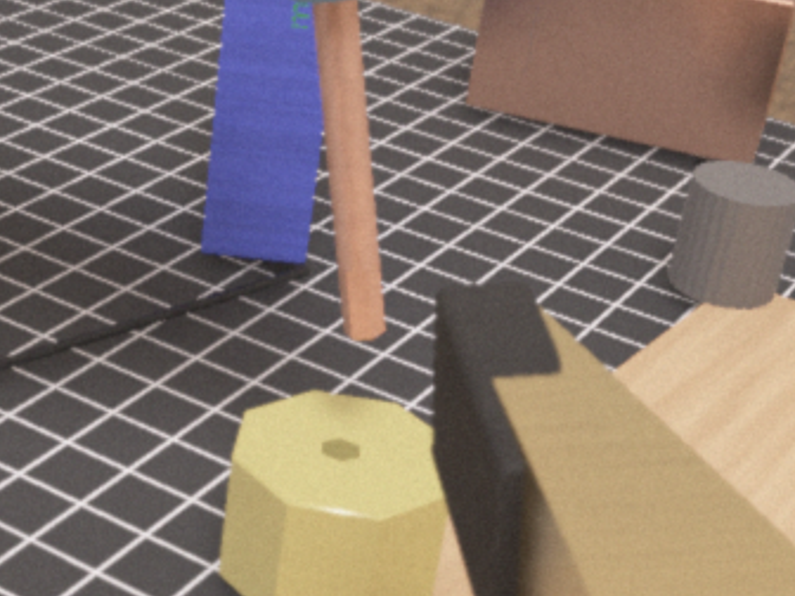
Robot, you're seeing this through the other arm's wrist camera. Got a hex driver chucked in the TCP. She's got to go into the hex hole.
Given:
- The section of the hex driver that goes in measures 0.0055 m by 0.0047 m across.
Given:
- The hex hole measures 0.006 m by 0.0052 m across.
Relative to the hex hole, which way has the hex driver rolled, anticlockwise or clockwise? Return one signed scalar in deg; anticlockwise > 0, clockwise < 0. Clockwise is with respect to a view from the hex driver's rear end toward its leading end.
21
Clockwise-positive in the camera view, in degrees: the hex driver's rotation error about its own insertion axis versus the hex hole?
-21°
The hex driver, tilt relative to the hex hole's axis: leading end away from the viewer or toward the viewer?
toward
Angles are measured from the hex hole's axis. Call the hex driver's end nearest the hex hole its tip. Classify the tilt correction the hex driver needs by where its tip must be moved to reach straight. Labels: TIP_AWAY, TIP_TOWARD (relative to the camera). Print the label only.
TIP_AWAY
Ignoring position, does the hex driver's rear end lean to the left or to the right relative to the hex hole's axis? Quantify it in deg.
13° left
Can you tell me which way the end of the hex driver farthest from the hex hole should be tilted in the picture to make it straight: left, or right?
Right
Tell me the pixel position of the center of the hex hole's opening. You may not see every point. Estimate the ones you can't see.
(340, 449)
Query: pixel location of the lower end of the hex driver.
(364, 333)
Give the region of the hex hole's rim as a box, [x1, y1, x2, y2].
[321, 438, 360, 461]
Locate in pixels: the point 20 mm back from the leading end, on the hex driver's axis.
(351, 191)
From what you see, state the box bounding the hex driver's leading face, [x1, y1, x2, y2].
[345, 325, 384, 341]
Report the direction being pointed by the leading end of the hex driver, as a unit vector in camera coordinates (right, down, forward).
[0.12, 0.89, 0.44]
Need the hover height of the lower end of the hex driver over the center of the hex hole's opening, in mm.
18
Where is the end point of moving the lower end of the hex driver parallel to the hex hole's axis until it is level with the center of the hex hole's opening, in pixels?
(347, 446)
